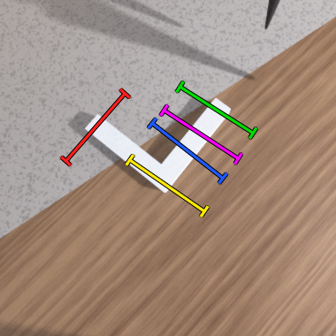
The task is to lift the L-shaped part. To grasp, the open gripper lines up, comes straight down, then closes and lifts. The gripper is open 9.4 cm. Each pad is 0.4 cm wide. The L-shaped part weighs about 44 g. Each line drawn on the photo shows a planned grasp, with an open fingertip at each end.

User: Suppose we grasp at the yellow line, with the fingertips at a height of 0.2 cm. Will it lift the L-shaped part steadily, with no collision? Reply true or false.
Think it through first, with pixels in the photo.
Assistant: Open fingertips: (129, 159) and (204, 211)
Way in: a finger hits the L-shaped part at (126, 156).
Answer: false
